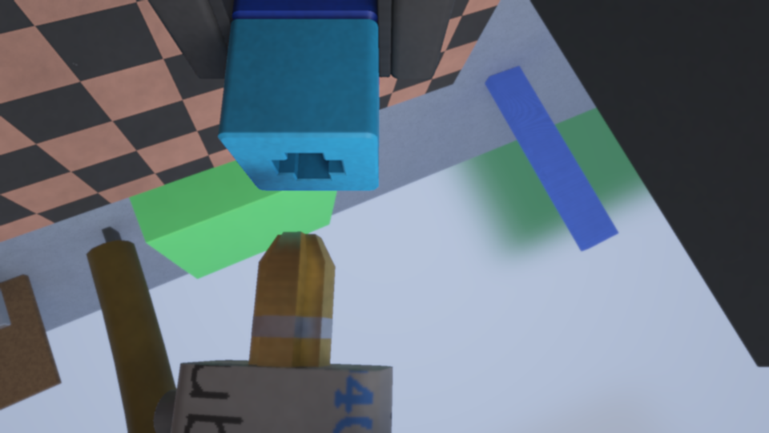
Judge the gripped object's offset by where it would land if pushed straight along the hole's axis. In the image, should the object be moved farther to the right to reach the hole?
Yes

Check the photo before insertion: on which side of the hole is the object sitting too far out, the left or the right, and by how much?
The left, 0.6 mm

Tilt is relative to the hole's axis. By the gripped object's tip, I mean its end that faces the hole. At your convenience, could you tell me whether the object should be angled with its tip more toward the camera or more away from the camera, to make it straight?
Away

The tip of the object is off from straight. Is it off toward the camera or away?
toward

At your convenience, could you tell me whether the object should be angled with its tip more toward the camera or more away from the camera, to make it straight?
Away

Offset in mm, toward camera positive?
2.2 mm

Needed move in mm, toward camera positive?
-2.2 mm

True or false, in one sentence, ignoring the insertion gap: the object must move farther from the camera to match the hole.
True, it must move farther from the camera.
